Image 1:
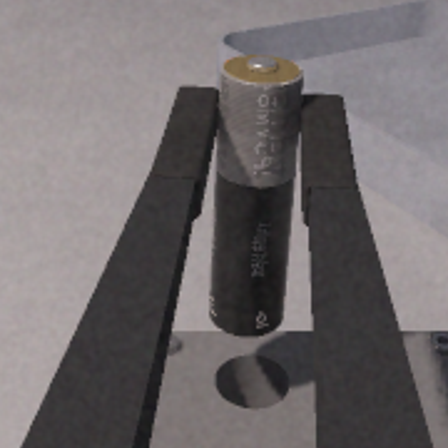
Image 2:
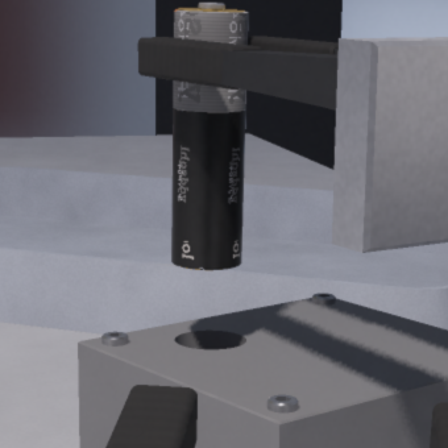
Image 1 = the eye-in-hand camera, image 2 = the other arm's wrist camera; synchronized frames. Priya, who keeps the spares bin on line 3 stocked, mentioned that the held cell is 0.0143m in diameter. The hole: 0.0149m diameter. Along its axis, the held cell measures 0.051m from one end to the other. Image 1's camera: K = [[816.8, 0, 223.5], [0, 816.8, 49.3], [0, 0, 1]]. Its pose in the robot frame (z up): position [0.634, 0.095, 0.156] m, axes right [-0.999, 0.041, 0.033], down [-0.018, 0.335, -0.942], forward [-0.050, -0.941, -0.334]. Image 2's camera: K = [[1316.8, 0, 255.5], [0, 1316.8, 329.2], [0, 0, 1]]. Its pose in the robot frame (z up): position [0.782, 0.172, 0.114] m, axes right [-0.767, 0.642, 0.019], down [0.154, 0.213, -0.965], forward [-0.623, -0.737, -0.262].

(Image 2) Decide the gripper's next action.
Move the held cell 1 mm right and 2 mm farther from the camera. Then slide it straight in.

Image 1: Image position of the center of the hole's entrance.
(252, 380)

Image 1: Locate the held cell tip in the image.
(246, 313)

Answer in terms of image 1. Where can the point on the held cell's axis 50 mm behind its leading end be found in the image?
(262, 68)

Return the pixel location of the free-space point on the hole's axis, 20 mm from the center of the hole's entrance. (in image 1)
(257, 295)

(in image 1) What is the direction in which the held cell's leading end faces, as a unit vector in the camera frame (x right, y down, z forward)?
[-0.05, 0.94, 0.34]

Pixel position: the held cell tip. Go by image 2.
(206, 263)

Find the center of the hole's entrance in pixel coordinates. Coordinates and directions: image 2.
(210, 339)

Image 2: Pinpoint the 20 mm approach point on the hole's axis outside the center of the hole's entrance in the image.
(211, 245)

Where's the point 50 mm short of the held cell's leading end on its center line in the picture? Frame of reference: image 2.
(211, 9)

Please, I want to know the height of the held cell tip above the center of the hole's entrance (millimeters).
17 mm

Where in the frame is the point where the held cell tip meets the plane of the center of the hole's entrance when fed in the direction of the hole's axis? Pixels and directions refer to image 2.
(205, 342)

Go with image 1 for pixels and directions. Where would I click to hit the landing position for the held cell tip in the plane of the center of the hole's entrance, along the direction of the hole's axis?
(242, 384)
